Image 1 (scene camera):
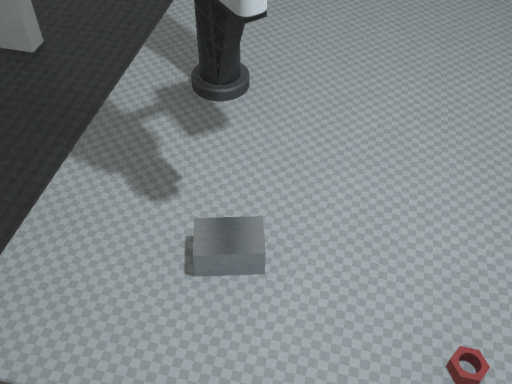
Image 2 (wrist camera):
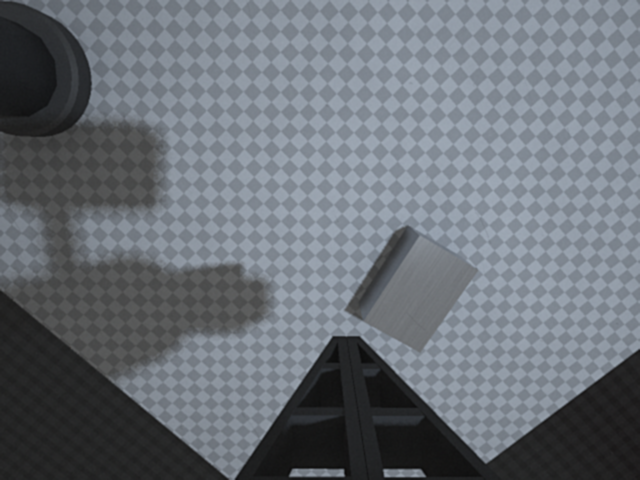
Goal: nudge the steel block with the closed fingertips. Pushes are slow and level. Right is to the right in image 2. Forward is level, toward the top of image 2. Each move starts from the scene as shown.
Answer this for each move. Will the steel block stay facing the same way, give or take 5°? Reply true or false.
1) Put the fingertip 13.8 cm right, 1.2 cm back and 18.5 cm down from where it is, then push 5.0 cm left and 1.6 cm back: false
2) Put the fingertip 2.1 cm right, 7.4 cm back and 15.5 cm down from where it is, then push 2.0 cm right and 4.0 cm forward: false
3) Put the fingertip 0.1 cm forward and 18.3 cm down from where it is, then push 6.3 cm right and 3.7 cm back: true
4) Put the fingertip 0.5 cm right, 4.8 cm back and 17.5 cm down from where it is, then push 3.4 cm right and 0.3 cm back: false
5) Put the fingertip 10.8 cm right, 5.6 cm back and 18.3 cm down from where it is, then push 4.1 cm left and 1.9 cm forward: true
